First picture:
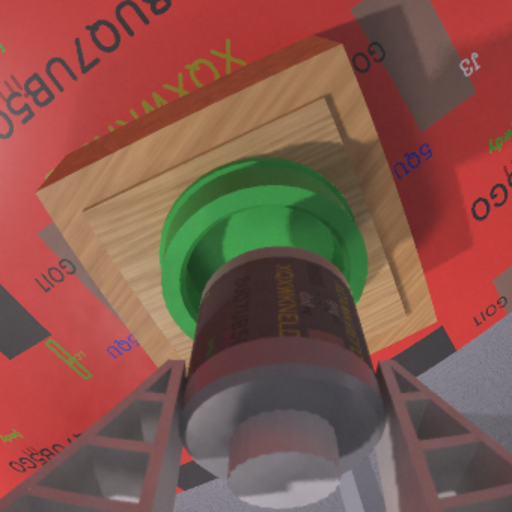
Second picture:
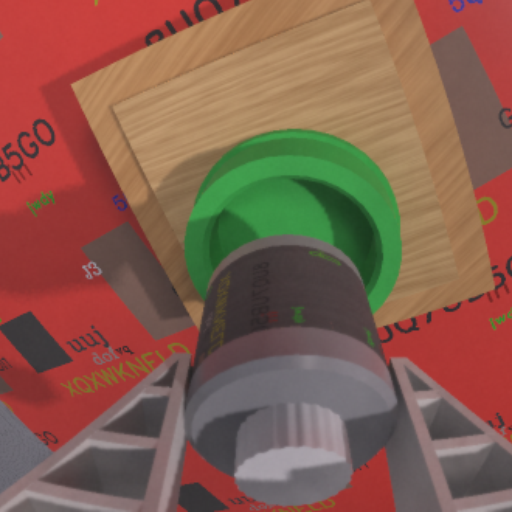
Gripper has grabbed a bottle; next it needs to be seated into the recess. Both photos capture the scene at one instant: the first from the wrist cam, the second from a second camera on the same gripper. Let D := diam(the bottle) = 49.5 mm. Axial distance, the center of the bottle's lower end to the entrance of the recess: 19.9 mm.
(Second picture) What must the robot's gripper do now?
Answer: Swing the bottle's back end 7 degrees left, pivoting on its leading end. Then push it straight in.
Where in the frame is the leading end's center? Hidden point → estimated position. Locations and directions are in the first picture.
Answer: (276, 308)
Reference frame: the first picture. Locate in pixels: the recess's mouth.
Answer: (267, 282)
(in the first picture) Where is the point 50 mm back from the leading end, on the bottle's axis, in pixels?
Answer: (282, 426)
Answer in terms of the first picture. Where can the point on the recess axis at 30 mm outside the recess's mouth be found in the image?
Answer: (279, 334)
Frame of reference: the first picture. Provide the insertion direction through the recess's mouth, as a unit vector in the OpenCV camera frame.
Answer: [-0.07, -0.30, 0.95]
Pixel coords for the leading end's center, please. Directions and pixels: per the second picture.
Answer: (285, 299)
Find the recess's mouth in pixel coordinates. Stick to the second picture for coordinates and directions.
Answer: (291, 259)
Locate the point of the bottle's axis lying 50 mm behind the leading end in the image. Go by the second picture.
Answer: (291, 421)
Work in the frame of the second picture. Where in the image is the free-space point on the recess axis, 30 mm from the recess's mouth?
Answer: (284, 311)
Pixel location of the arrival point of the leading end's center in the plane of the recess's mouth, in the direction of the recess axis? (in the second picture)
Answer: (289, 266)
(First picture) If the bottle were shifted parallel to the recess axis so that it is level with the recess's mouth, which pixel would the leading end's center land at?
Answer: (268, 276)
